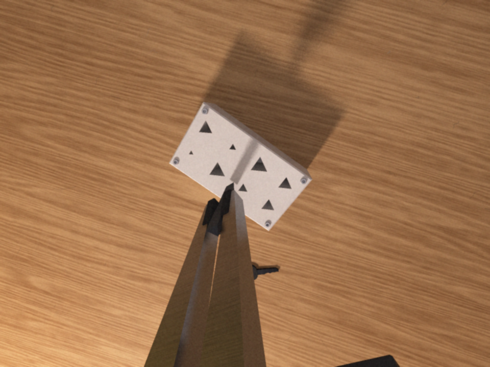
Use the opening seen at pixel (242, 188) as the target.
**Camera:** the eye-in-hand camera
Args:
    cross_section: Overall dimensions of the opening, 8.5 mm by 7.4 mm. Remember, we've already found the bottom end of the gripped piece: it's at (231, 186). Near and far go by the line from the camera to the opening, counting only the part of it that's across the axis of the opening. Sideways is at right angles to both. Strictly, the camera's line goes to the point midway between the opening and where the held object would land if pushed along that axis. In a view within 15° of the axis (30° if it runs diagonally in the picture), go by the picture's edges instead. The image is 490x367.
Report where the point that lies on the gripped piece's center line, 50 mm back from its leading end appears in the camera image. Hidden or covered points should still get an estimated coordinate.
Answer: (221, 212)
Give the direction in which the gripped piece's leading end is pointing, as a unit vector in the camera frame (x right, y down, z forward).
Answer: [0.07, -0.33, 0.94]
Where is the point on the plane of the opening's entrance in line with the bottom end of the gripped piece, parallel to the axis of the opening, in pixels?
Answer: (232, 185)
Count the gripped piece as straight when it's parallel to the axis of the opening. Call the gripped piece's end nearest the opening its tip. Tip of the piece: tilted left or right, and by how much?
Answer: Left by 3.9°
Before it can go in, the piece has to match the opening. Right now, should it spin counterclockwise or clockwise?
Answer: counterclockwise
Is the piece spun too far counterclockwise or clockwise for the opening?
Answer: Clockwise
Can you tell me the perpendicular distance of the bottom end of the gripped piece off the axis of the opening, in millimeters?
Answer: 10 mm
